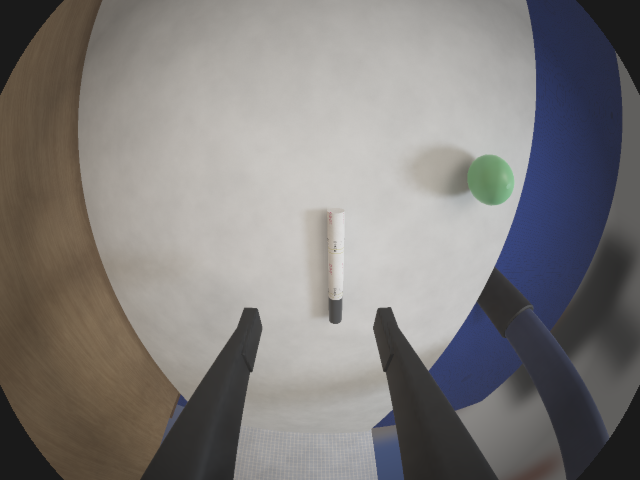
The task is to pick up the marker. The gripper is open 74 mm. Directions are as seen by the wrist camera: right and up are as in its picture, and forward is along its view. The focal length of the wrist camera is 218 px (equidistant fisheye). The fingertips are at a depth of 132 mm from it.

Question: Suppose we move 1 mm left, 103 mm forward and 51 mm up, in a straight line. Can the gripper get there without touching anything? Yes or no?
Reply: No

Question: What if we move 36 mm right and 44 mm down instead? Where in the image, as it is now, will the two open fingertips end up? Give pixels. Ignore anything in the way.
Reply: (317, 375) and (416, 367)

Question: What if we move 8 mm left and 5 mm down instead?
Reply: (249, 324) and (361, 326)

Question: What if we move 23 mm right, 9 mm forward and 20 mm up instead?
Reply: (296, 286) and (404, 284)

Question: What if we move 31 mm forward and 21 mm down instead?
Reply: (272, 329) and (364, 328)

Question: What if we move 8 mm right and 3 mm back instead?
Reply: (271, 320) and (387, 319)

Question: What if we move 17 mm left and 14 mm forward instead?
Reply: (244, 310) and (347, 312)

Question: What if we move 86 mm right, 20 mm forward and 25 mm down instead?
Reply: (382, 339) and (459, 327)

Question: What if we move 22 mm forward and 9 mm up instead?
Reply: (267, 297) and (368, 297)
